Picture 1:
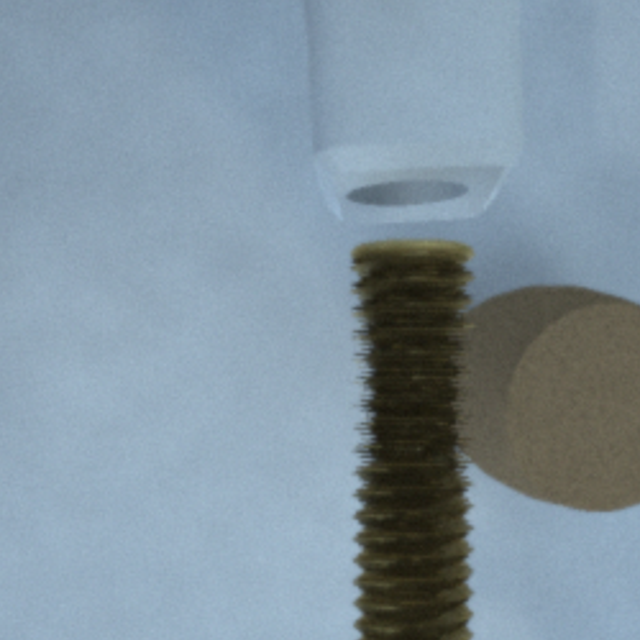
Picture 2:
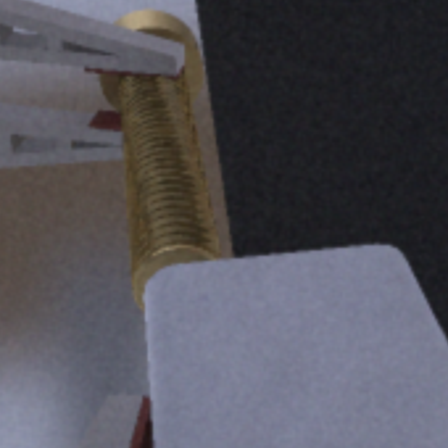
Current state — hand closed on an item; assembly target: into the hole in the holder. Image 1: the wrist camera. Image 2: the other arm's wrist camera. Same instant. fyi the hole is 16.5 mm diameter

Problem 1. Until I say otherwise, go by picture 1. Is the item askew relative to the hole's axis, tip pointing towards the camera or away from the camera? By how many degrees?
0°
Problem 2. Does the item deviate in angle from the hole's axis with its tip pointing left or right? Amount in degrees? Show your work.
Tip at [412, 248]
30 mm back along its center line: [412, 488]
If it were straight, that would be at [423, 488]
The difference has a component of 10.3 px left
At about 7.76 px/mm, that's 10.3 / 7.76 = 1.3 mm
Its back end leans asin(1.3 / 30) = 2° that way, so its tip points right
Answer: right, 2°
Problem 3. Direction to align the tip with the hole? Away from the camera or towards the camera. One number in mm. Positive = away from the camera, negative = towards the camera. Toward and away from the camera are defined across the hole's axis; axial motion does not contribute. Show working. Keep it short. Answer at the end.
Picture 1: tip at [412, 248], hole at [407, 193]
Picture 2: tip at [180, 287], hole at [254, 311]
Let g be the gap along the axis, d the offset away from picture 1's camera, and s the offset to the right in picture 1
s ≈ 0.3 mm
In picture 1 it looks 6.4 mm out along the axis: 0.98 g + 0.19 d = 6.4
In picture 2 it looks -11.1 mm across the axis (right is positive): 0.98 d - 0.2 s = -11.1
Solving: g = 8.7 mm, d = -11.3 mm
Answer: 11.3
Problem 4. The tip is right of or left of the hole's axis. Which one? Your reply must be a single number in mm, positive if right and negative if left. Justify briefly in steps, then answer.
Tip at [412, 248], hole at [407, 193]
Gap along the axis ≈ 8.7 mm
Pushed straight in, it lands at [408, 175]
Its miss has a component of 2.5 px right
Scale that way ≈ 7.78 px/mm
Offset = 2.5 / 7.78 = 0.3 mm
Answer: 0.3
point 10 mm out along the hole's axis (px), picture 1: [410, 270]
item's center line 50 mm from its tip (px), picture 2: [161, 145]
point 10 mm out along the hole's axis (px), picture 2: [246, 276]
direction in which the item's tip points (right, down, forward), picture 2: [0.21, 0.48, -0.85]
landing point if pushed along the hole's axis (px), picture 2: [183, 318]
